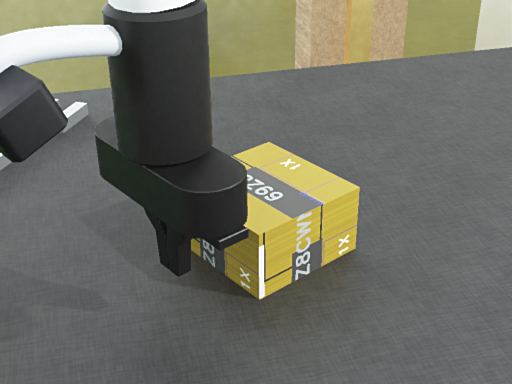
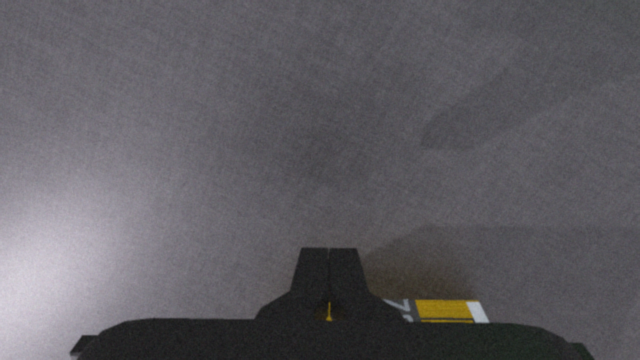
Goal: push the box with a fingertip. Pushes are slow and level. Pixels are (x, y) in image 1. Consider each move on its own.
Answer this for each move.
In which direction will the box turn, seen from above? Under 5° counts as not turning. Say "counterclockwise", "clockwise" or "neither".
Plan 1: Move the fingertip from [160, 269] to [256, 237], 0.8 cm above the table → neither
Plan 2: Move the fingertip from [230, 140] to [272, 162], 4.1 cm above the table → clockwise
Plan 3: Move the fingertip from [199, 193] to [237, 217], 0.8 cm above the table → neither
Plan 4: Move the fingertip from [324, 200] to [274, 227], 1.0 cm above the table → neither
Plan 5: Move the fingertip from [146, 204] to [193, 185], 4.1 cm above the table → clockwise
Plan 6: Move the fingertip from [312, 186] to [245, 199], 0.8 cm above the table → counterclockwise
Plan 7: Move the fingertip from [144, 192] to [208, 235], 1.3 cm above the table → counterclockwise
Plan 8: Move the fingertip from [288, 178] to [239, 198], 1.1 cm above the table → counterclockwise
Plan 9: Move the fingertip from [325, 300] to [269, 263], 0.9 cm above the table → clockwise
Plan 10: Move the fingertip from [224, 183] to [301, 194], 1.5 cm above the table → clockwise
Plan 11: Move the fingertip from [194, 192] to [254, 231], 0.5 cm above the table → neither
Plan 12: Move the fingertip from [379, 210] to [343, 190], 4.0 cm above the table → counterclockwise
